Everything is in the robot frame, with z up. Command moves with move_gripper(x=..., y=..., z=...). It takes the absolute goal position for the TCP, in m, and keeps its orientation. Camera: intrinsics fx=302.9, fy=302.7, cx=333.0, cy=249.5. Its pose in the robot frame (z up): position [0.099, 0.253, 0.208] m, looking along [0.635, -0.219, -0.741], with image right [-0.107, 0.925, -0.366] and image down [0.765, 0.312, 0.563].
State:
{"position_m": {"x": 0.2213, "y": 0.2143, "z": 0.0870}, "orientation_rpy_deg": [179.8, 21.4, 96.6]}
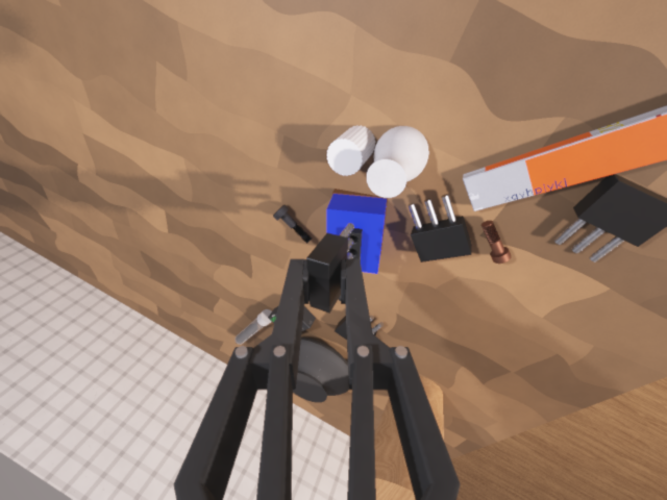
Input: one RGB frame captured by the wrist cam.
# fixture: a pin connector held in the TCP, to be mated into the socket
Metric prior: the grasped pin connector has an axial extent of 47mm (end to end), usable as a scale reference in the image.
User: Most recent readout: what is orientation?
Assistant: [179.8, 21.4, 96.6]
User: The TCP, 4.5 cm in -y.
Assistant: move_gripper(x=0.2213, y=0.1693, z=0.0870)
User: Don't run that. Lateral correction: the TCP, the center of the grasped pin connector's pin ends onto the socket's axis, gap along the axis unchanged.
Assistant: move_gripper(x=0.2443, y=0.2166, z=0.0871)
